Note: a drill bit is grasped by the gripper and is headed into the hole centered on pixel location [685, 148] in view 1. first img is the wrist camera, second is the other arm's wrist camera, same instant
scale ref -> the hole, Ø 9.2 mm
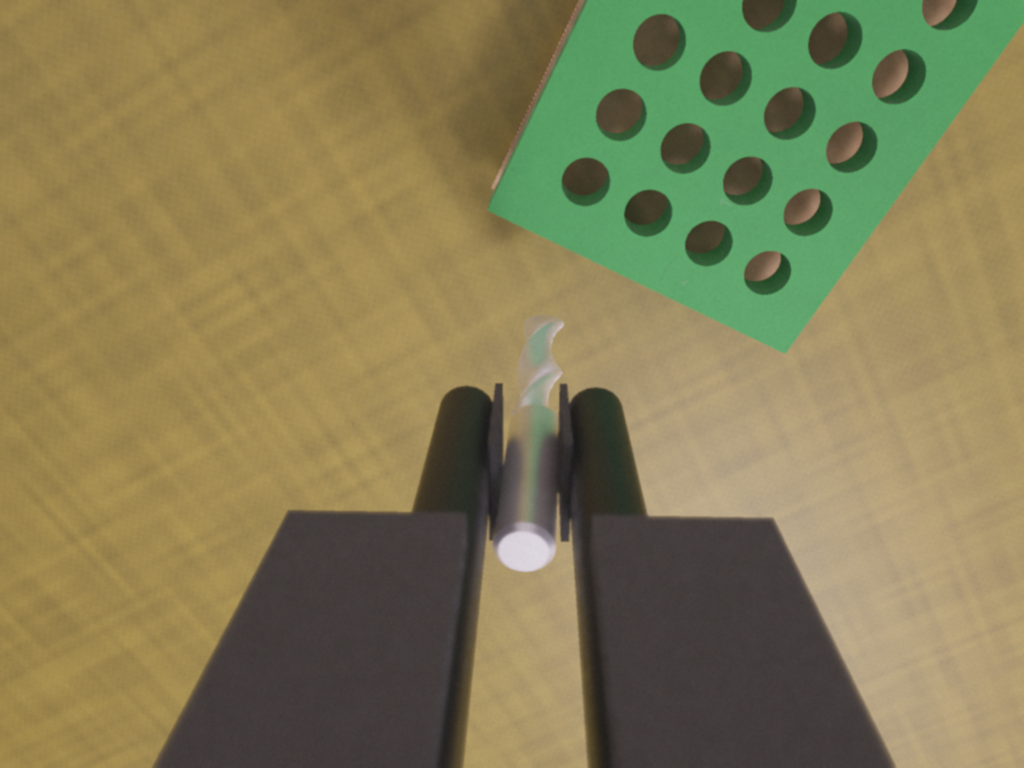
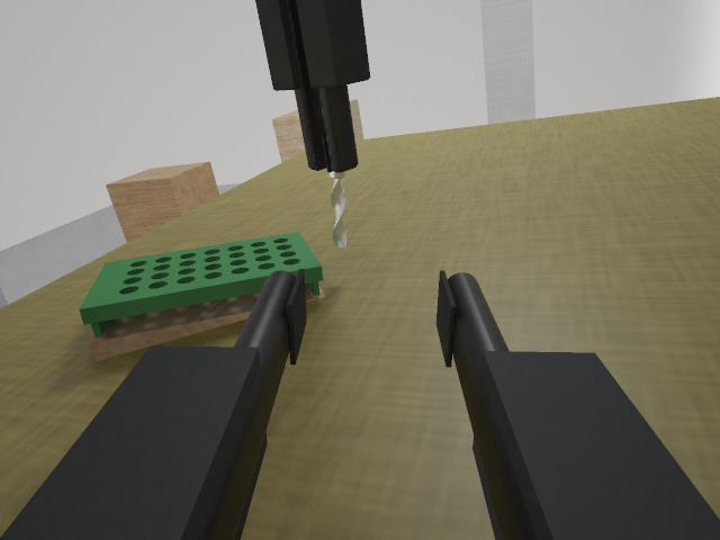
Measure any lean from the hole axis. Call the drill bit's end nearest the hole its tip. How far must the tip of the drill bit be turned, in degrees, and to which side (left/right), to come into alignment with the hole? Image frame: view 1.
3 degrees, left

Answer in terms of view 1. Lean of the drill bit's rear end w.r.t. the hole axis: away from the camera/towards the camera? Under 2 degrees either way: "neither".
neither

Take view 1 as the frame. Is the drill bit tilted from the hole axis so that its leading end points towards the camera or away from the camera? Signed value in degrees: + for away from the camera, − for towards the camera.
-1

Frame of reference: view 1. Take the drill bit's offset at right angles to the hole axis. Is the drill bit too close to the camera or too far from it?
Too far

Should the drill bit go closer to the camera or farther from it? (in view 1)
Closer

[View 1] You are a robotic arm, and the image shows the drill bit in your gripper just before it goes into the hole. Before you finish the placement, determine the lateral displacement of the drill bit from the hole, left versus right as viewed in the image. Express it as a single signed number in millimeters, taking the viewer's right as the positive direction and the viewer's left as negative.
-34 mm

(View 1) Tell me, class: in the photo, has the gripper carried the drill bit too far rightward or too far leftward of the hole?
It has carried it too far leftward.
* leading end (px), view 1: (544,323)
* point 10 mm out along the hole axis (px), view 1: (694,160)
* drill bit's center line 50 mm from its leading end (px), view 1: (531,467)
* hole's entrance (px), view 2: (263,258)
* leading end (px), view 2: (340,245)
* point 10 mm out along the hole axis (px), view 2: (260,240)
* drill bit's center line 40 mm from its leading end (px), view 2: (337,173)
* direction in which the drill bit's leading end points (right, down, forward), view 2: [0.03, 0.93, 0.37]
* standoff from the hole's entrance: 2 mm
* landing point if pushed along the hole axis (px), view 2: (340,249)
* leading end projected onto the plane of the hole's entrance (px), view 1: (543,318)
